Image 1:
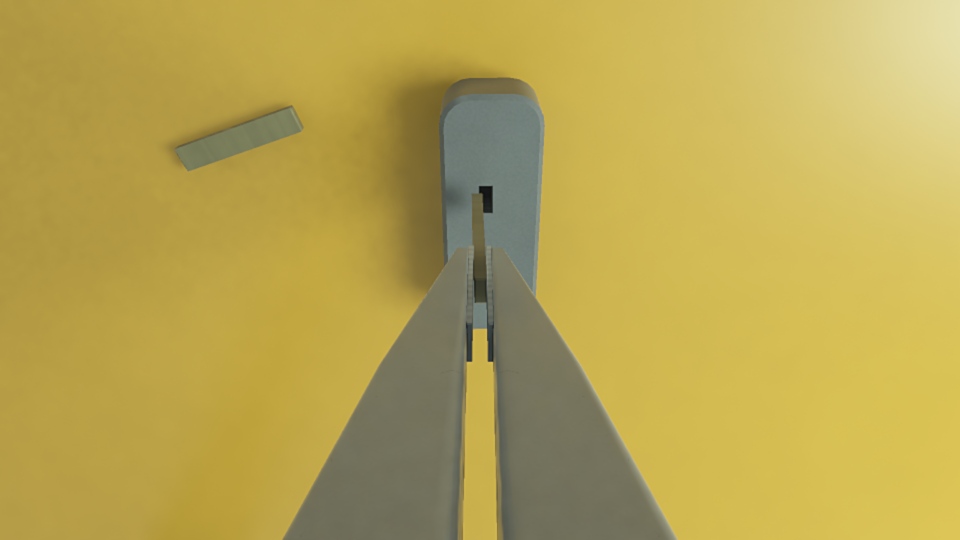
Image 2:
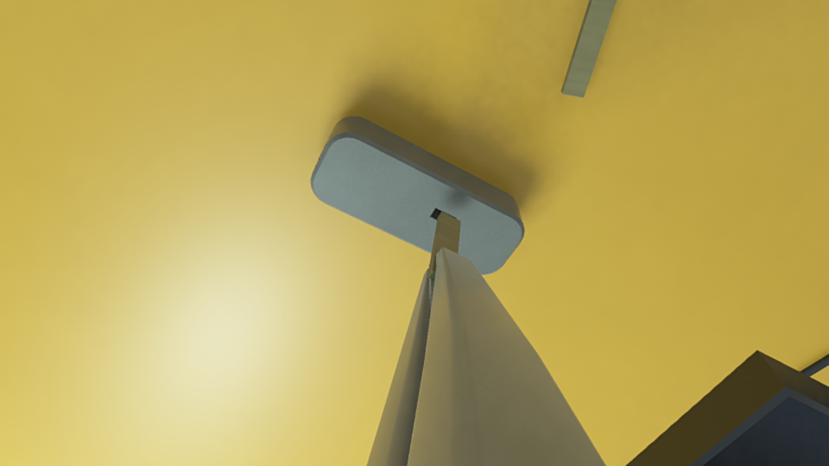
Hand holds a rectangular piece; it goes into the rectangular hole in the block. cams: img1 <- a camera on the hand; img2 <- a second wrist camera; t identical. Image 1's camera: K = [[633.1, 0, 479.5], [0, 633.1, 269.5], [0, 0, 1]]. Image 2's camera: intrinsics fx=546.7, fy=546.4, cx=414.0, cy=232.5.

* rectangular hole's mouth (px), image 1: [485, 199]
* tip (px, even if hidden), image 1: [476, 204]
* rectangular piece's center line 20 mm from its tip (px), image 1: [478, 239]
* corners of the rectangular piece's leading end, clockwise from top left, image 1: [473, 193], [480, 193], [480, 214], [473, 214]
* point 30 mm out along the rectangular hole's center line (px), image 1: [488, 244]
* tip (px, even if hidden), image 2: [449, 218]
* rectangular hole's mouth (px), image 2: [443, 217]
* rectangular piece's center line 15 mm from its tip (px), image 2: [447, 236]
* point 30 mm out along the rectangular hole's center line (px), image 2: [445, 258]
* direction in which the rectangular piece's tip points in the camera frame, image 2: [0.11, -0.47, 0.88]
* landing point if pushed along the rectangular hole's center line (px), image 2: [448, 212]
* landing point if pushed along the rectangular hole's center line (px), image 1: [476, 197]

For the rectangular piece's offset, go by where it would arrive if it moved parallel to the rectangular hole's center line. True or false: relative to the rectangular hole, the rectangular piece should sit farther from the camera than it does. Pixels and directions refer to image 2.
True

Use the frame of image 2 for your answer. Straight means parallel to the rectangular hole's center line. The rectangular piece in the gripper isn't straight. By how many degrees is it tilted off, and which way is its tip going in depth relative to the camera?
3°, tip away from the camera

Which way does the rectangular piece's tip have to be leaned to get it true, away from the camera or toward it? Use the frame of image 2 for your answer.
Toward

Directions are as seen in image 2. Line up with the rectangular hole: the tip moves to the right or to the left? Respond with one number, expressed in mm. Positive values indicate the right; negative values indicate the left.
-2.3

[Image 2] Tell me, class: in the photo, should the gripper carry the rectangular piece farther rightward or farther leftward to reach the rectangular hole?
It should carry it farther leftward.

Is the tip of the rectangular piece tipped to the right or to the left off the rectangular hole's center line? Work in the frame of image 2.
right

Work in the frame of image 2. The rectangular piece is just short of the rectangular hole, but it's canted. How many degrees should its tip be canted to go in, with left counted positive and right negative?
+5°

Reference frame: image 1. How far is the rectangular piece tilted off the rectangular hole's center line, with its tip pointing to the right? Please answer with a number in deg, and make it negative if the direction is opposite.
0
